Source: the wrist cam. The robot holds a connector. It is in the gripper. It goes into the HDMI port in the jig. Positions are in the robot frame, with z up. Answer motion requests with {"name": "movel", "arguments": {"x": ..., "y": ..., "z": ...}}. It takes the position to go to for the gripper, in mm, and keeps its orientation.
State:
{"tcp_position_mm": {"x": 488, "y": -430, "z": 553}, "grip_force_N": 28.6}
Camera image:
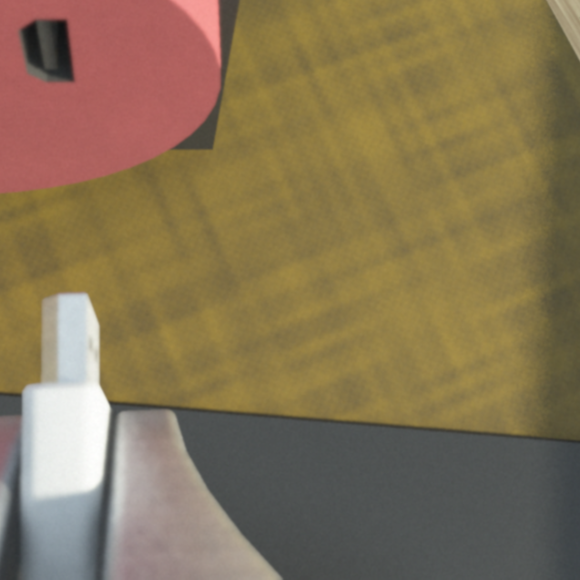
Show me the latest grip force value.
28.6 N
